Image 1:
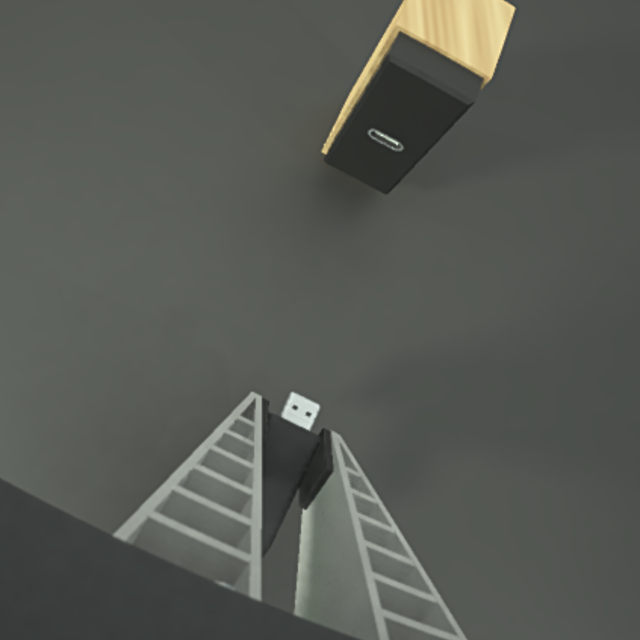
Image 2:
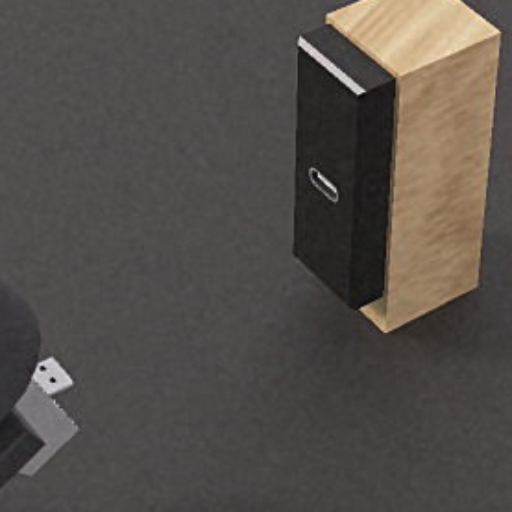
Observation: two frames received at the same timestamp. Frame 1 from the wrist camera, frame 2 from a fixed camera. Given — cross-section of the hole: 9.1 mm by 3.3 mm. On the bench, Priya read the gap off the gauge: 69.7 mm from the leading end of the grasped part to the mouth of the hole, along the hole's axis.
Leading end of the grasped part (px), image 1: (306, 398)
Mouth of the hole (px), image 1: (385, 140)
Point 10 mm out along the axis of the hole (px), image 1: (372, 169)
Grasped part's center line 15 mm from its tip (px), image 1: (280, 454)
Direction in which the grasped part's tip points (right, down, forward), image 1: [0.43, -0.88, 0.21]
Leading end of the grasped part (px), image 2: (62, 371)
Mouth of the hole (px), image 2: (323, 184)
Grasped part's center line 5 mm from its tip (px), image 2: (40, 382)
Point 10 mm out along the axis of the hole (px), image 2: (285, 202)
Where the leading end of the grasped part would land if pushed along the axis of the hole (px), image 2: (350, 234)
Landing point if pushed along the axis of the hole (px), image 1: (407, 167)
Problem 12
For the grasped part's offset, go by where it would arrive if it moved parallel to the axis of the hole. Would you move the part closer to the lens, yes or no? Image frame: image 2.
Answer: No
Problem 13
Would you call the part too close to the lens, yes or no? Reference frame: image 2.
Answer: Yes
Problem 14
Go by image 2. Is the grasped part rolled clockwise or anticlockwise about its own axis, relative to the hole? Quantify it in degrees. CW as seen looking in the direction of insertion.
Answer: 3° clockwise
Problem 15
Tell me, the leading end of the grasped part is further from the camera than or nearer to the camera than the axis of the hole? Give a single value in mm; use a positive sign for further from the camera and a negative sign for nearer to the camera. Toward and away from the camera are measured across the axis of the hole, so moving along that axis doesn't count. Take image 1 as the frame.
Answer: +8.3
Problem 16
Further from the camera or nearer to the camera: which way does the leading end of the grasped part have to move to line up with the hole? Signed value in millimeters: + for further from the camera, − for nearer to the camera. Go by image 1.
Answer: -8.3
